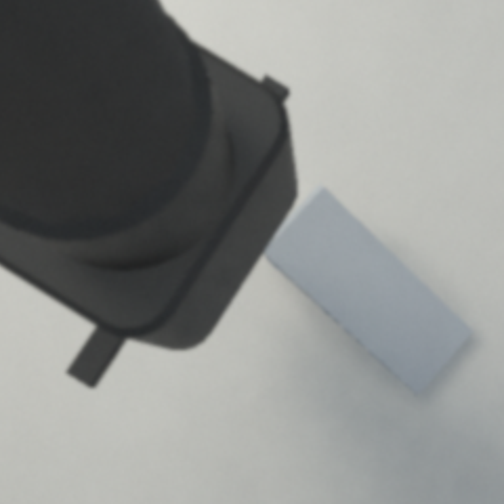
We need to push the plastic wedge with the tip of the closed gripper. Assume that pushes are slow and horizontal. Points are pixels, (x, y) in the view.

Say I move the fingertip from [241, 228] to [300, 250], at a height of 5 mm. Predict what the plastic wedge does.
It slides along with almost no turn.
